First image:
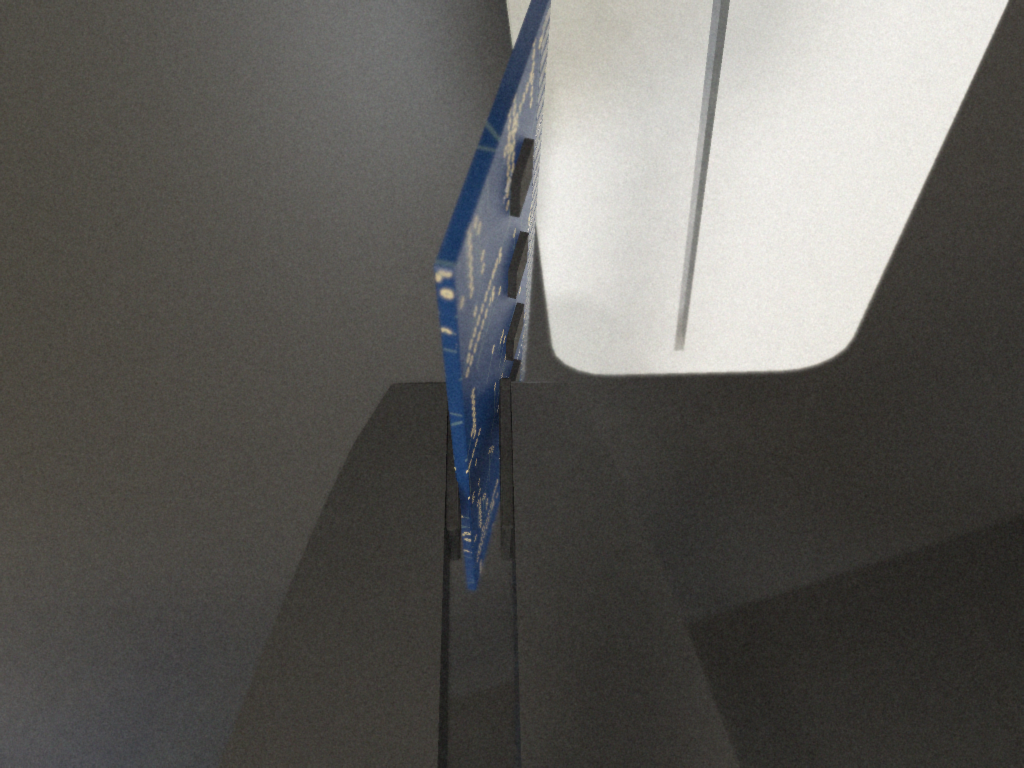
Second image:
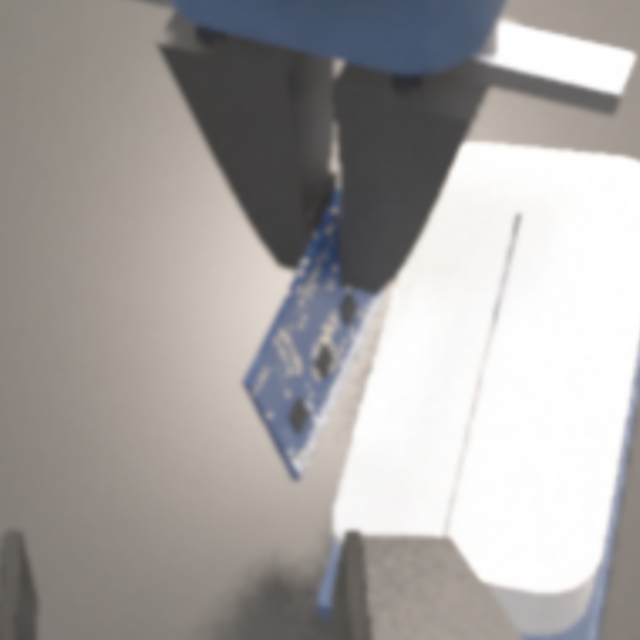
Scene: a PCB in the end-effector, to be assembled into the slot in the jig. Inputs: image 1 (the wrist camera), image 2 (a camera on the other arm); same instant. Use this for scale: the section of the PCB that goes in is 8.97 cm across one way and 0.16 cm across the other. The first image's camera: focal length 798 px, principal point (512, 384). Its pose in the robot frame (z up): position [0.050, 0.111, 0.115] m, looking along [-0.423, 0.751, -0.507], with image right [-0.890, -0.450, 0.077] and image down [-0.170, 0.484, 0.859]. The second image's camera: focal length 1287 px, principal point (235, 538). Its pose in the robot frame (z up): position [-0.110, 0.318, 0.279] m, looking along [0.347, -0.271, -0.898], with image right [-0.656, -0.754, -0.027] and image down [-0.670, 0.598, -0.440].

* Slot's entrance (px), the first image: (698, 187)
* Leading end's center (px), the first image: (526, 276)
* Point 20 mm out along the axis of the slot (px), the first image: (710, 298)
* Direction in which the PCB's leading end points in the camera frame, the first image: [0.24, -0.85, 0.48]
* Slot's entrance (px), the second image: (484, 363)
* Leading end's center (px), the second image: (372, 315)
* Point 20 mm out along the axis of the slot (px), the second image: (487, 309)
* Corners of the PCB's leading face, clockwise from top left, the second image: (433, 174), (439, 174), (303, 473), (296, 472)
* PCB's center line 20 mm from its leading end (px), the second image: (349, 253)
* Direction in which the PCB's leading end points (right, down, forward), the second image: [0.32, 0.51, 0.80]
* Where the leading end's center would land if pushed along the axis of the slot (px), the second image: (374, 352)
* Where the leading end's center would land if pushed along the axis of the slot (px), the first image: (529, 202)
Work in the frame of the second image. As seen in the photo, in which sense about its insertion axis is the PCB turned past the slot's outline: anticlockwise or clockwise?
clockwise
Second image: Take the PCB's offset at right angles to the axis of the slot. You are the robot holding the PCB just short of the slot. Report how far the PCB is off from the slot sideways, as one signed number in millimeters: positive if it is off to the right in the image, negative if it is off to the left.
-24.9 mm
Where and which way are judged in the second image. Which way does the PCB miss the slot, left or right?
left
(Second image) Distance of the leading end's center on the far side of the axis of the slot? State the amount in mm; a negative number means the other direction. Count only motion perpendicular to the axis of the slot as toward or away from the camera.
4.0
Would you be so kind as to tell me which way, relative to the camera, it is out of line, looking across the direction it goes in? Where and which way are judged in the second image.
Away from the camera
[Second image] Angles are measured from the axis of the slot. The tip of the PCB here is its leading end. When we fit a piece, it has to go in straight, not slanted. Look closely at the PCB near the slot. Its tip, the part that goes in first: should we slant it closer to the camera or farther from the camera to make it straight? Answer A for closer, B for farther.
B
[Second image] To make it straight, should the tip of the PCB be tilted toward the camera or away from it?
The tip should be tilted 4° away from the camera.
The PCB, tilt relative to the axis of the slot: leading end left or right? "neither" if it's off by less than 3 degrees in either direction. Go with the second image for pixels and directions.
Right
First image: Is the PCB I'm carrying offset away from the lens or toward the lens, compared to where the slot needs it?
It's offset away from the lens.
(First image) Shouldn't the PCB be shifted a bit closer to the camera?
Yes
